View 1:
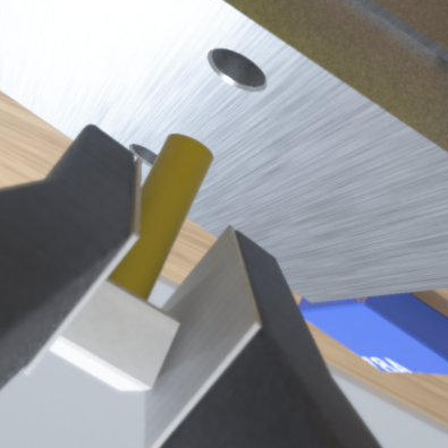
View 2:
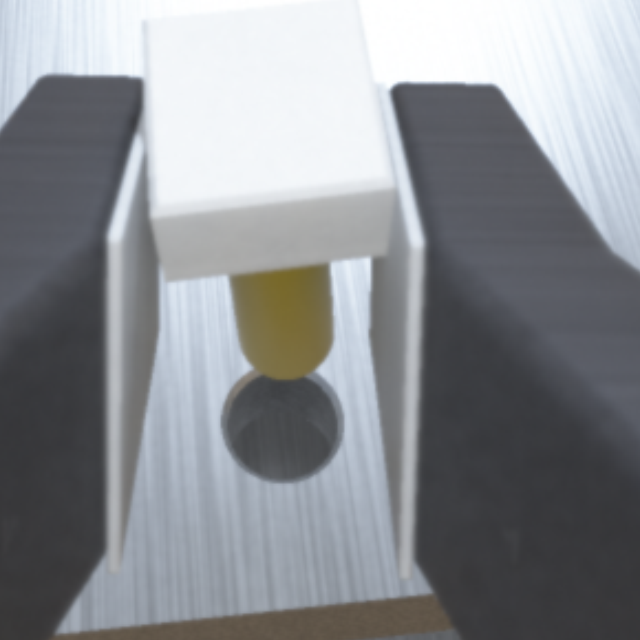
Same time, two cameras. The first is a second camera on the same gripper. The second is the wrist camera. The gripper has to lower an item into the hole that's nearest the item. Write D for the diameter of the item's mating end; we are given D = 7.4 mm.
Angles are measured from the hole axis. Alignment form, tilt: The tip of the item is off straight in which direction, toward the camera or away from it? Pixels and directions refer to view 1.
The tip is off straight by 3° away from the camera.
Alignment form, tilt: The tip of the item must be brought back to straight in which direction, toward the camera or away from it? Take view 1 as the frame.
The tip must be brought back 3° toward the camera.
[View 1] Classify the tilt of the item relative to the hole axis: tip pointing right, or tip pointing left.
left
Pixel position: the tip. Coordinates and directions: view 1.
(190, 148)
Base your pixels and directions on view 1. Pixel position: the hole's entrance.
(236, 70)
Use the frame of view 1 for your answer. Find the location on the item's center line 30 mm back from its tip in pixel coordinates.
(91, 350)
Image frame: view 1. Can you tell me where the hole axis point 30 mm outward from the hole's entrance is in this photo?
(134, 237)
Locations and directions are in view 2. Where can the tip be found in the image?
(286, 331)
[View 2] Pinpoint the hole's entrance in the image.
(282, 420)
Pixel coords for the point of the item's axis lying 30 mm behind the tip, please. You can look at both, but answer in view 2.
(262, 109)
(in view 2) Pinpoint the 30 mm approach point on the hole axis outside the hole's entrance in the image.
(291, 214)
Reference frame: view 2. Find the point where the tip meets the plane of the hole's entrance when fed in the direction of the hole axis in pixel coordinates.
(282, 425)
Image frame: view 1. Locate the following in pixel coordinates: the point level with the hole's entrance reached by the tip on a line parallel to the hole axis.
(237, 69)
